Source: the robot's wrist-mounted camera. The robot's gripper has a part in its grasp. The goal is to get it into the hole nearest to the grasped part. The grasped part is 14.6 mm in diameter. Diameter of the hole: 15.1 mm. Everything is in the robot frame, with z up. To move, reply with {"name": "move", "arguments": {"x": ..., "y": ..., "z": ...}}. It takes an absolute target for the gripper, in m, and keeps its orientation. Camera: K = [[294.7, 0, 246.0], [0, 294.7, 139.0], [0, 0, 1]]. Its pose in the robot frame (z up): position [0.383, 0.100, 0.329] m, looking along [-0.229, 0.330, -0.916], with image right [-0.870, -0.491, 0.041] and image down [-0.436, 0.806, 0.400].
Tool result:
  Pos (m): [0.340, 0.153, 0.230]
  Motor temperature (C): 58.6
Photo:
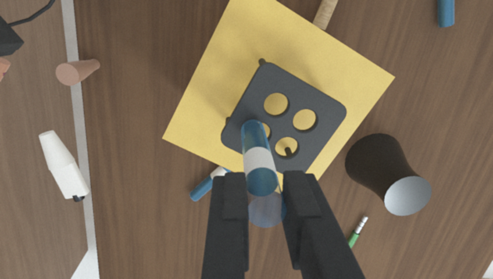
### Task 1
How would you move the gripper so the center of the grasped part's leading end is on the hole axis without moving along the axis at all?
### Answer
{"name": "move", "arguments": {"x": 0.335, "y": 0.154, "z": 0.230}}
